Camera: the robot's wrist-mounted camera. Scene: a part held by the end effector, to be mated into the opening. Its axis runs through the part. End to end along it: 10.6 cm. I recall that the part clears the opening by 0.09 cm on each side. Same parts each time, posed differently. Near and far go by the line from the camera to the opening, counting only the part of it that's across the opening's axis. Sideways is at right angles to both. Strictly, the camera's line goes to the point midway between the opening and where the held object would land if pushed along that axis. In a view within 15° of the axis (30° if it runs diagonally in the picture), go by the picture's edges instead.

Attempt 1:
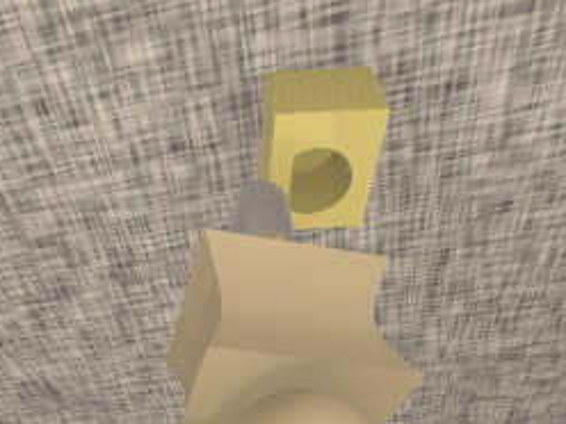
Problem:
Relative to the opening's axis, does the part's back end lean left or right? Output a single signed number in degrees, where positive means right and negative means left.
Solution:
-1

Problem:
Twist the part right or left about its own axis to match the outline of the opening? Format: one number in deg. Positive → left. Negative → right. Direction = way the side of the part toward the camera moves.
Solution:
+13

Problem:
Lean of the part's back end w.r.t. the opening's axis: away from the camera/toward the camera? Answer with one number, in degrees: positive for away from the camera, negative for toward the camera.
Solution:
+1

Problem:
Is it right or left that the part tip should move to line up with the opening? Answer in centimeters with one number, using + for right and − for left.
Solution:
+1.74
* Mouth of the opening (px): [313, 182]
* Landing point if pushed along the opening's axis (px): [252, 198]

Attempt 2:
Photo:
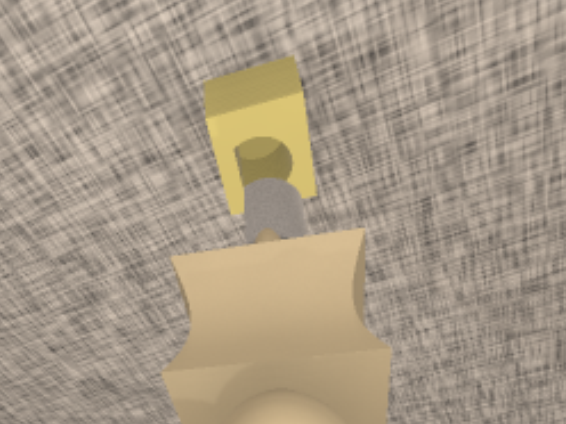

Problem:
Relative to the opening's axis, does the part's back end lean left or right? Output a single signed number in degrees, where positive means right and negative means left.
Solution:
-3

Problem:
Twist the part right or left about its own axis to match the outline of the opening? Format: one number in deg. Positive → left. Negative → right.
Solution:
+3

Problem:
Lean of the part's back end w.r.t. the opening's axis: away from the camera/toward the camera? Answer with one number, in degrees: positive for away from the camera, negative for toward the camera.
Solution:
0
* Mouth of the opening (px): [259, 167]
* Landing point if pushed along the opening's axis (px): [259, 148]

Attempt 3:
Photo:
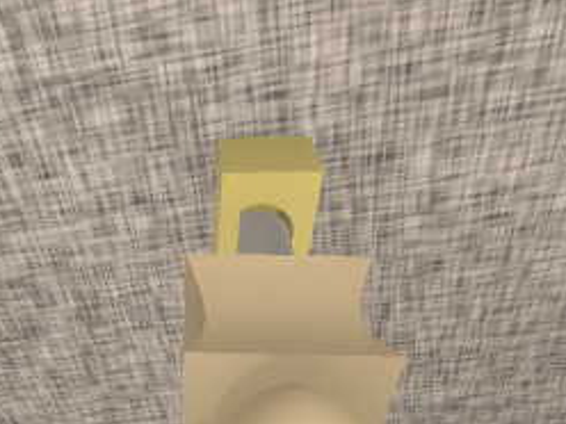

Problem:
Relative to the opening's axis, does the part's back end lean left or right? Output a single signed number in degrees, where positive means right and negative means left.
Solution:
-2

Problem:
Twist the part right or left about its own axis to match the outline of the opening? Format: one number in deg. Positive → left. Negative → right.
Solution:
0

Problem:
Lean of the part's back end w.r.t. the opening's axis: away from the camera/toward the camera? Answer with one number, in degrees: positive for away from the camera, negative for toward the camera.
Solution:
-1

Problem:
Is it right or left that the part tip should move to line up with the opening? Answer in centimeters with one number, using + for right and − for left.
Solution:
+0.10
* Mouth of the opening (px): [259, 234]
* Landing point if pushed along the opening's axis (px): [253, 222]

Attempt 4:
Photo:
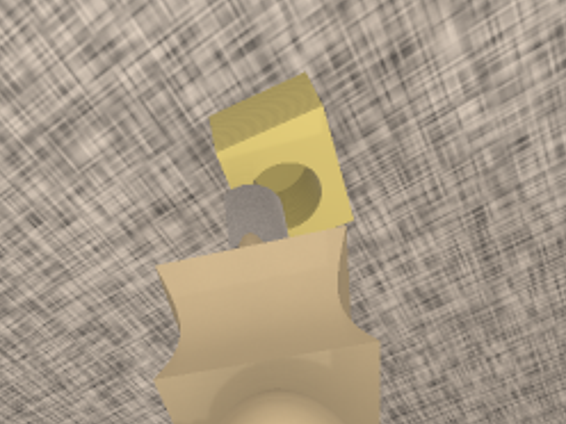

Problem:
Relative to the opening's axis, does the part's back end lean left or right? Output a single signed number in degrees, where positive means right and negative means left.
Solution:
-4

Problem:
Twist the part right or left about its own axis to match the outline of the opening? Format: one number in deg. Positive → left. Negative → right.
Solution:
+9

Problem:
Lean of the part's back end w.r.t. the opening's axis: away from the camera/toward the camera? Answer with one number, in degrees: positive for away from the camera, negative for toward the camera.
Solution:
+4

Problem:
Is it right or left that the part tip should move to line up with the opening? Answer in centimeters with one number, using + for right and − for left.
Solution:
+1.05
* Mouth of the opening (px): [283, 198]
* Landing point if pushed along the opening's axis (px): [247, 210]

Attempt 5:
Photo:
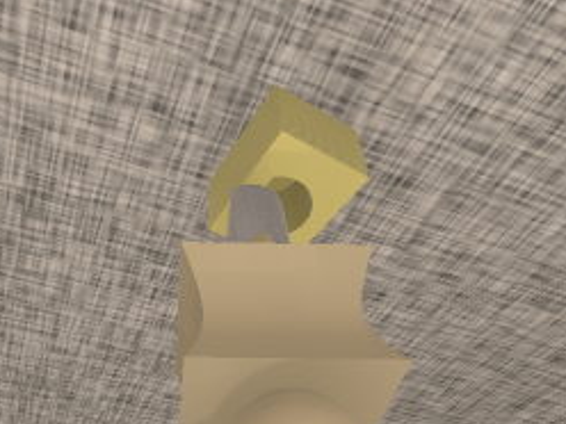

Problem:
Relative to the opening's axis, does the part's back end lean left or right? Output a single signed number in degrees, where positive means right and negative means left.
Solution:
+2

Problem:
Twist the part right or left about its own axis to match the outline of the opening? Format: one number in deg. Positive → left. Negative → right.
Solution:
-26

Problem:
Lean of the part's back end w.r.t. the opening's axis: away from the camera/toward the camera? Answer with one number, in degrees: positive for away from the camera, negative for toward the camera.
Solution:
-1

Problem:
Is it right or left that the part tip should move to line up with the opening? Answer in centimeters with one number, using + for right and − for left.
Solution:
+0.75
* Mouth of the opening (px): [274, 208]
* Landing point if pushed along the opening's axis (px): [247, 206]

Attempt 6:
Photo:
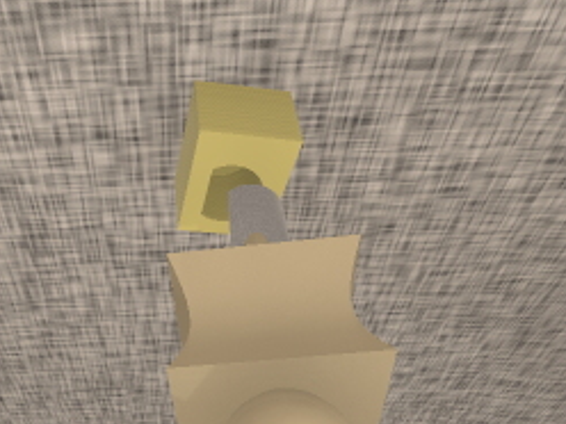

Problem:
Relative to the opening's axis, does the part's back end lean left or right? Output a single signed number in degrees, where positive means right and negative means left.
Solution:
-1

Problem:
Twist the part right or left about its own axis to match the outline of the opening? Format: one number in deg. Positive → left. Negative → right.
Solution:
-16

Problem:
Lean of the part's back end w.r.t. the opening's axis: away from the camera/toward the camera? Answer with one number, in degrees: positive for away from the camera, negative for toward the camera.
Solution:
-7

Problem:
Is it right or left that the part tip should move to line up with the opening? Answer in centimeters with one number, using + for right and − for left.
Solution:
-0.52
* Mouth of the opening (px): [227, 194]
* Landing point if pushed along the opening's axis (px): [243, 184]
